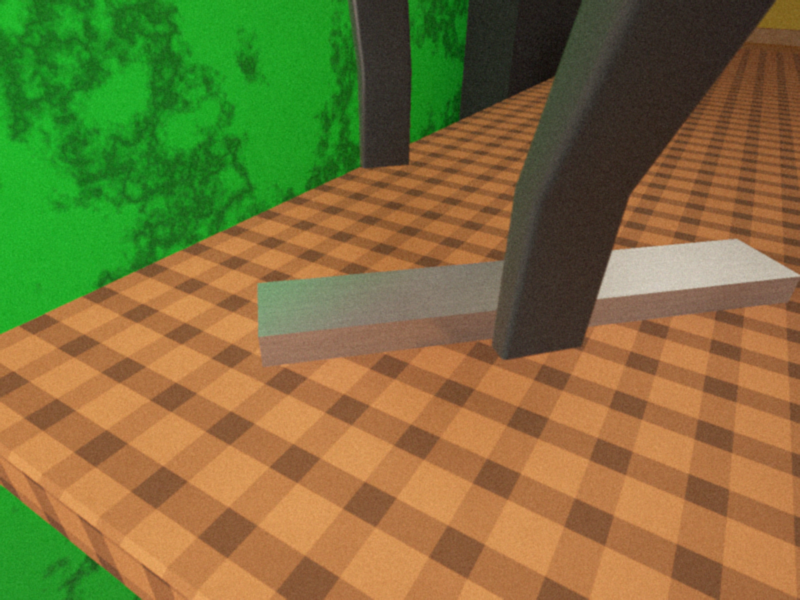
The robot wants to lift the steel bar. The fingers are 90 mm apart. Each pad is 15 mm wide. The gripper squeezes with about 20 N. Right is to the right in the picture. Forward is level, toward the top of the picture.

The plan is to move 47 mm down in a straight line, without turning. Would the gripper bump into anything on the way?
No.
